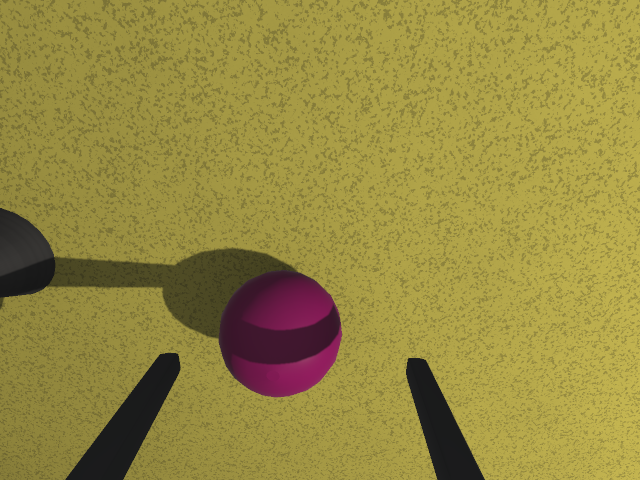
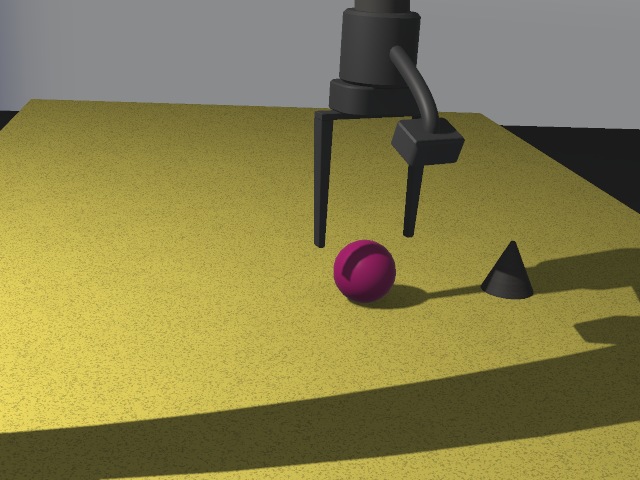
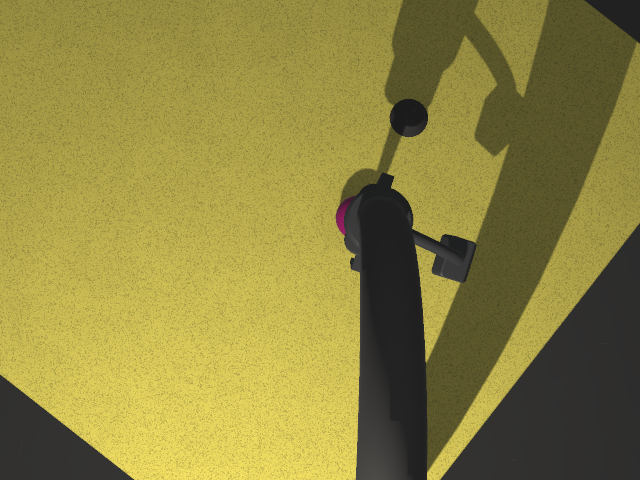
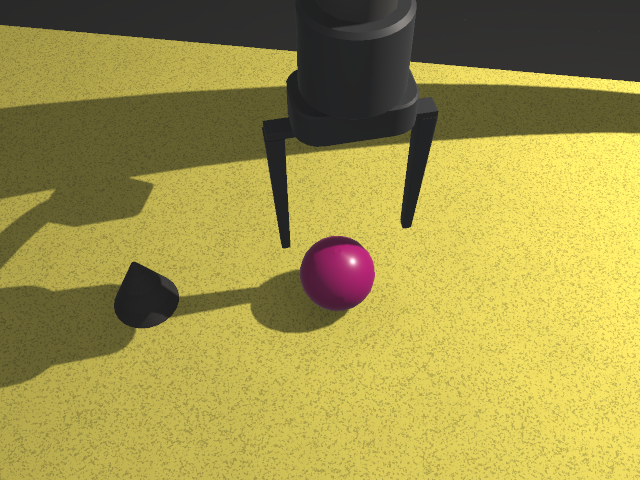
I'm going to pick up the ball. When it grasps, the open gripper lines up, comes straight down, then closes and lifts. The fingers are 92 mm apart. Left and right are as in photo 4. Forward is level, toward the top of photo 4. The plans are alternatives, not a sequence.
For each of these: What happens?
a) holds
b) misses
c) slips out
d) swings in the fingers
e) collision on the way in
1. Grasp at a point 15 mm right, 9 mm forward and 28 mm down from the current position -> e
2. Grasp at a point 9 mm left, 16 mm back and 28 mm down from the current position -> a
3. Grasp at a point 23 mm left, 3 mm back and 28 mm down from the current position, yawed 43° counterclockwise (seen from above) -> c
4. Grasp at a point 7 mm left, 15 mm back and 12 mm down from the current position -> c
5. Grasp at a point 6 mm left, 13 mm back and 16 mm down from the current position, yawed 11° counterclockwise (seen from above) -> c
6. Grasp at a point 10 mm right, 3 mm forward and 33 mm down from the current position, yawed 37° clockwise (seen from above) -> c
